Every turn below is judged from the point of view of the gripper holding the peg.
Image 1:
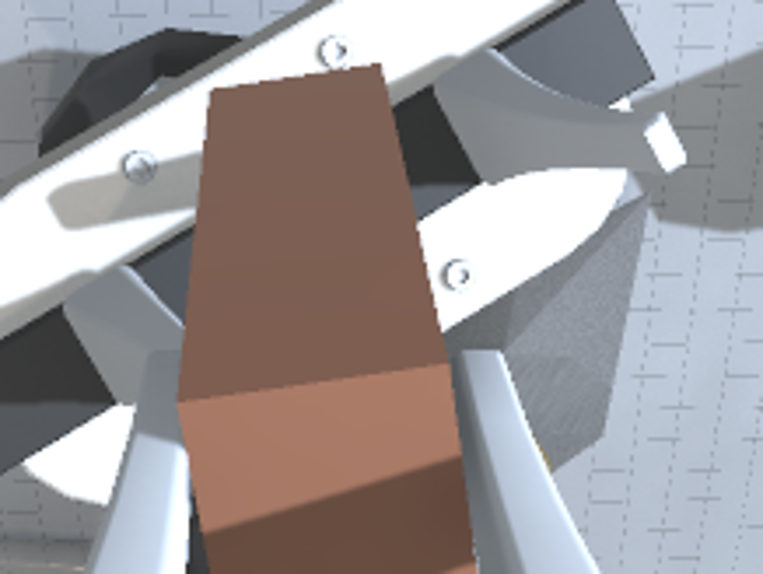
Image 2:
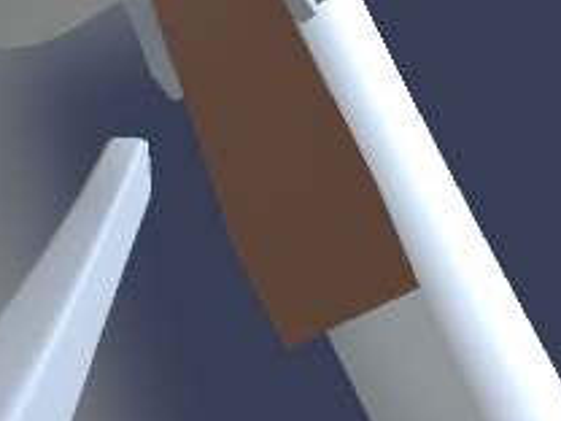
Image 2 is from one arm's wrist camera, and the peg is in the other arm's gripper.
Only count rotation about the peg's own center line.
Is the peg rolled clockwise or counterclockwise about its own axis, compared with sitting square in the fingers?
Counterclockwise
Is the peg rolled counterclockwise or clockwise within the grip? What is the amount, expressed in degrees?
Counterclockwise, 9.2°
